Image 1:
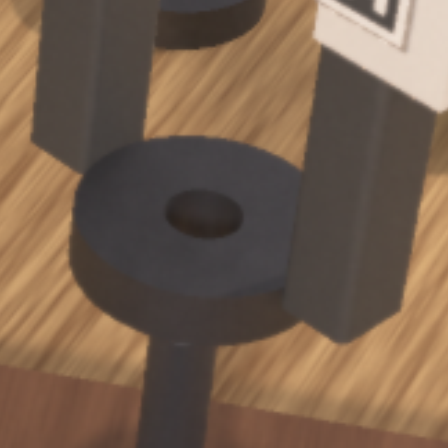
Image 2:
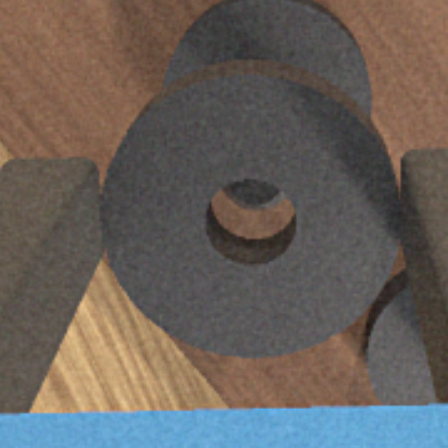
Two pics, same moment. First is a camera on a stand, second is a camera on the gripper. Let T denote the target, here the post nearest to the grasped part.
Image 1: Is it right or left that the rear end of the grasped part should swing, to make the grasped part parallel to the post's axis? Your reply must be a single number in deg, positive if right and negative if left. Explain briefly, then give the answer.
Leading end at (197, 263)
10 mm back along its center line: (203, 214)
If it were straight, that would be at (203, 214)
The difference has a component of 0.4 px right
At about 6.37 px/mm, that's 0.4 / 6.37 = 0.1 mm
Its rear end leans asin(0.1 / 10) = 1° that way, so its leading end points left
Final answer: -1

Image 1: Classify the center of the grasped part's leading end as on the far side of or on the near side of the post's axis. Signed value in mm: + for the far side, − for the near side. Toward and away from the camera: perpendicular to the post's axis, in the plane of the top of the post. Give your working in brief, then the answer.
Image 1: leading end at (197, 263), post at (186, 316)
Image 2: leading end at (254, 198), post at (255, 179)
Let g be the gap along the axis, d the offset away from image 1's camera, and s the offset to the right in image 1
s ≈ 0.7 mm
In image 1 it looks 8.7 mm out along the axis: 0.77 g + 0.64 d = 8.7
In image 2 it looks 2.8 mm out along the axis: 0.32 g - 0.62 d - 0.72 s = 2.8
Solving: g = 11.0 mm, d = 0.4 mm
Final answer: 0.4

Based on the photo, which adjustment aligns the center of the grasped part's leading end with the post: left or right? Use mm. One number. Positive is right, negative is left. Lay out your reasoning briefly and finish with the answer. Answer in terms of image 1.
Leading end at (197, 263), post at (186, 316)
Gap along the axis ≈ 11.0 mm
Pushed straight on, it lands at (190, 315)
Its miss has a component of 4.5 px right
Scale that way ≈ 6.21 px/mm
Offset = 4.5 / 6.21 = 0.7 mm
Final answer: -0.7
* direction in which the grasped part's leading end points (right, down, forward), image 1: [-0.01, 0.79, 0.62]
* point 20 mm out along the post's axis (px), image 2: (248, 225)
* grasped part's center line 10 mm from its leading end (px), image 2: (250, 222)
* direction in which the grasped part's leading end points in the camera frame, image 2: [0.01, -0.33, 0.94]
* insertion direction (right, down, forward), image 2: [0.01, -0.33, 0.94]
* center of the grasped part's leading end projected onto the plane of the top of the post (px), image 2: (257, 175)
